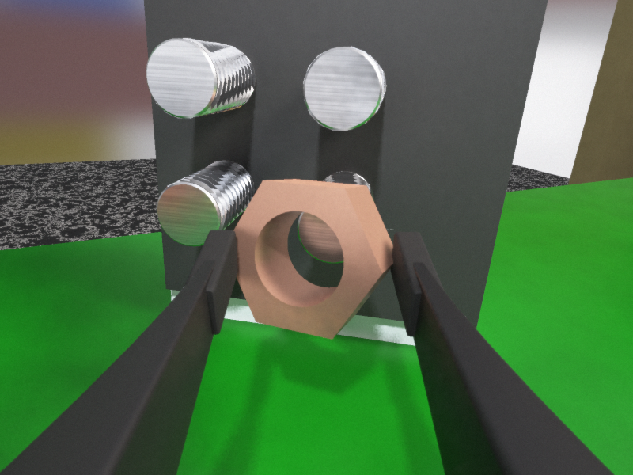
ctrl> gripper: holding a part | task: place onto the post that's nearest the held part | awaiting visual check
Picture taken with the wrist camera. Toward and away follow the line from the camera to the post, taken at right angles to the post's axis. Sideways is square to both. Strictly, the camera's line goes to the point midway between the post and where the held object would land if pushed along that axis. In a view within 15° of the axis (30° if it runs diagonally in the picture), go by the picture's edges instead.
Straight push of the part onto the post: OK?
Not yet. Tilt the part's rear end 15 degrees to the right and 6 degrees further from the camera, pivoting on its leading end. Then slide it straight on.
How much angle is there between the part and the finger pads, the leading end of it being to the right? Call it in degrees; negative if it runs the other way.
+21
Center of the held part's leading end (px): (325, 246)
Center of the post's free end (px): (331, 231)
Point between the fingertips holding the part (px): (314, 251)
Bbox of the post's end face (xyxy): [298, 199, 365, 262]
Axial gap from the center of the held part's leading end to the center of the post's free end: 12.4 mm
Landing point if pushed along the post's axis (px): (330, 232)
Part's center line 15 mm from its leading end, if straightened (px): (316, 267)
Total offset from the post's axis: 0.5 mm
